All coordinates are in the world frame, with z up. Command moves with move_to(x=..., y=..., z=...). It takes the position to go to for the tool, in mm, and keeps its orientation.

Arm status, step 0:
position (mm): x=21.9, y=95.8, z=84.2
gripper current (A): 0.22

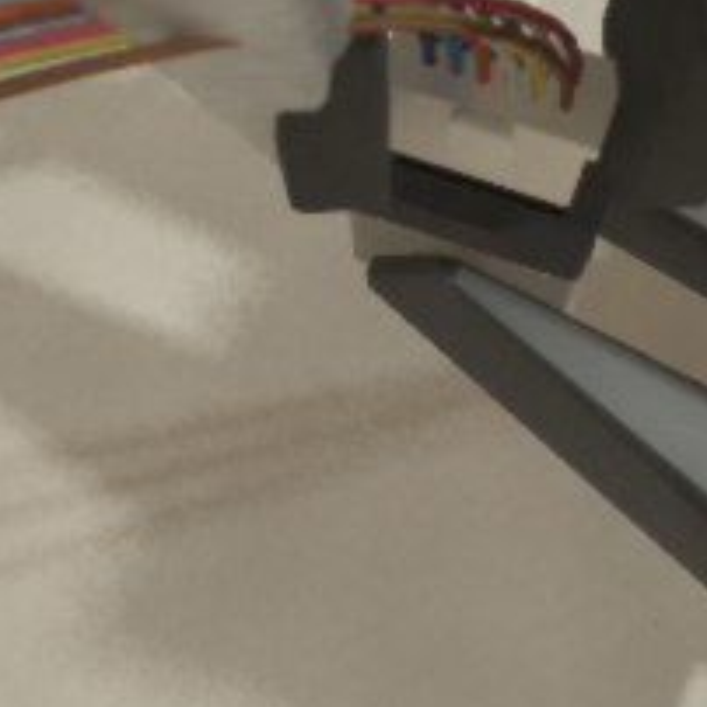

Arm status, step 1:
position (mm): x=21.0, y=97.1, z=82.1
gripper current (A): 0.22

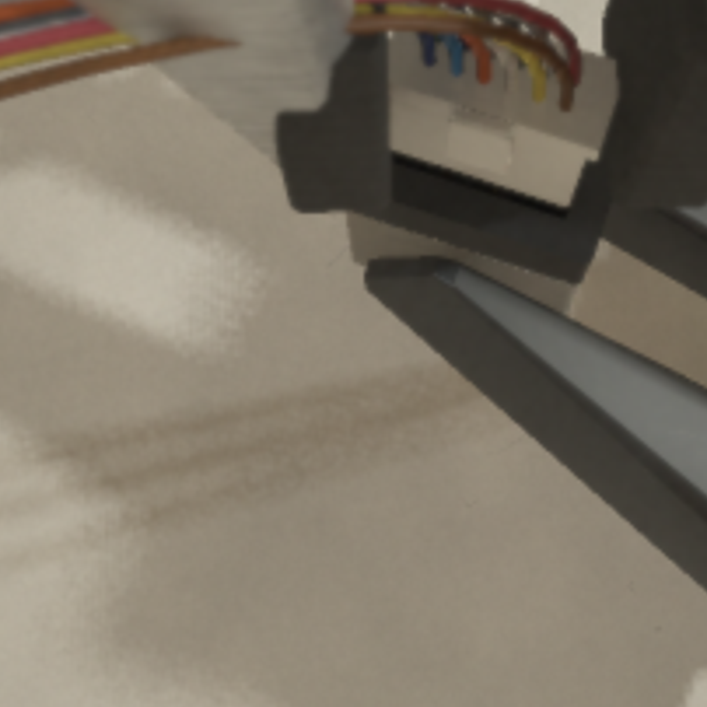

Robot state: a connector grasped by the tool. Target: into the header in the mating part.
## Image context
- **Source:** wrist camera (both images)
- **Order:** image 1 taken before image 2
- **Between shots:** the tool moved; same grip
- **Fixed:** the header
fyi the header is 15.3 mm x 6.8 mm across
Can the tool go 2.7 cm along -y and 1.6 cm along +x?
move_to(x=37.0, y=70.1, z=82.1)
